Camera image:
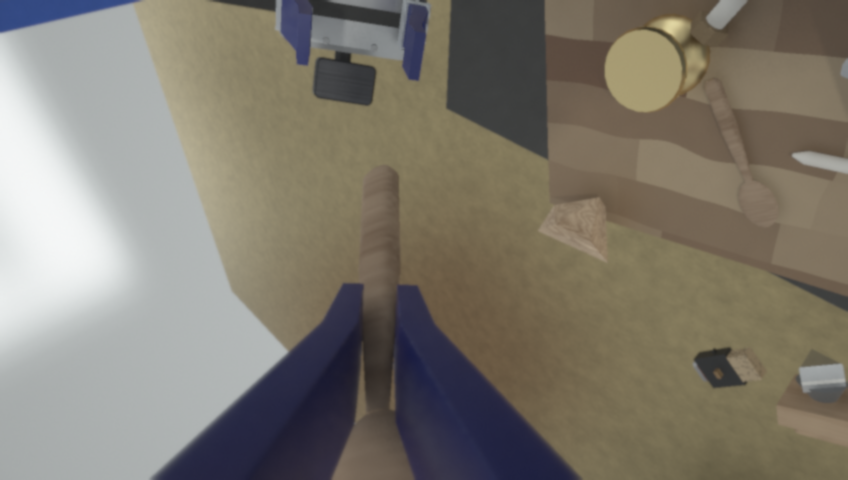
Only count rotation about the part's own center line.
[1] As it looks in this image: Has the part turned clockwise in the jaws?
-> No
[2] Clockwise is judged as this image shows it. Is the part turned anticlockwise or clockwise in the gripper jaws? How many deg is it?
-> Anticlockwise, 30 degrees
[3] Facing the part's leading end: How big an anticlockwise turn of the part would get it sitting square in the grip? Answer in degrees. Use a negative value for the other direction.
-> 30
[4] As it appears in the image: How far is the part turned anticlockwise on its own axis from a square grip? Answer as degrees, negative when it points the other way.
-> 30
